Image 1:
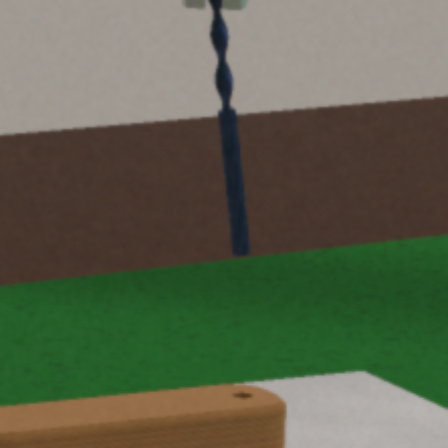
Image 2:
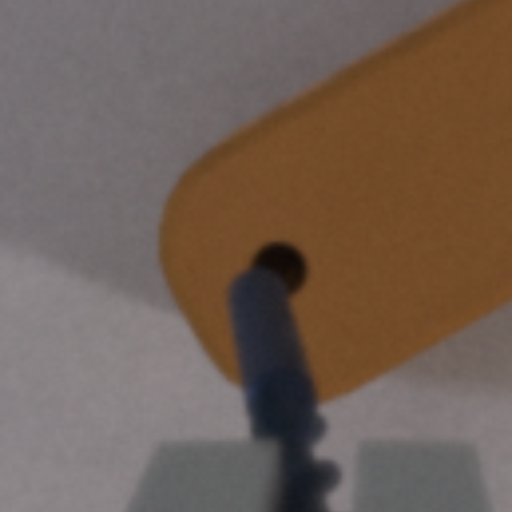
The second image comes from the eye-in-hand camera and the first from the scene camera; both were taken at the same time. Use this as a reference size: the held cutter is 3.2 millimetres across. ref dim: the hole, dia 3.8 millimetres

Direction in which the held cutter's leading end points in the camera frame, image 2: [-0.13, -0.06, 0.99]
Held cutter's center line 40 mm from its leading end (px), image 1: (218, 31)
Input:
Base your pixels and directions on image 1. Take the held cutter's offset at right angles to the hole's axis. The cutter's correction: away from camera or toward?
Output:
Away from the camera.
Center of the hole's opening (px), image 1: (242, 395)
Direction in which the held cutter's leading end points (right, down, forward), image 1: [0.10, 0.98, 0.19]
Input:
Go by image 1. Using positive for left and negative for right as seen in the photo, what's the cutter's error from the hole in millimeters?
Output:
+1.0 mm
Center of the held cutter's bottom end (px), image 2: (256, 296)
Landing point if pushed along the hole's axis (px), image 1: (237, 398)
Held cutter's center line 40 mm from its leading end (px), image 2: (301, 484)
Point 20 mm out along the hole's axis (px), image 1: (246, 287)
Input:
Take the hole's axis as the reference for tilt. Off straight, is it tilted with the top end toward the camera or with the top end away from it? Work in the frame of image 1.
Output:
Top away
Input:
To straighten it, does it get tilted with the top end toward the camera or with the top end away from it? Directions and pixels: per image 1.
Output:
Top toward
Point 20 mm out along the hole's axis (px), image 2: (250, 319)
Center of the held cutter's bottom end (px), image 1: (241, 255)
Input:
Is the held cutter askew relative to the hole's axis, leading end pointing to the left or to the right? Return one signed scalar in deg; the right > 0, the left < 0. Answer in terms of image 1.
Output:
+8
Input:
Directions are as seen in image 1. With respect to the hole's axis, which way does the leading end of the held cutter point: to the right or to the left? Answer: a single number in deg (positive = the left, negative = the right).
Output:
-8
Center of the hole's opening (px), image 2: (278, 270)
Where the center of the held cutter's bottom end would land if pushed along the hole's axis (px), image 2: (293, 236)
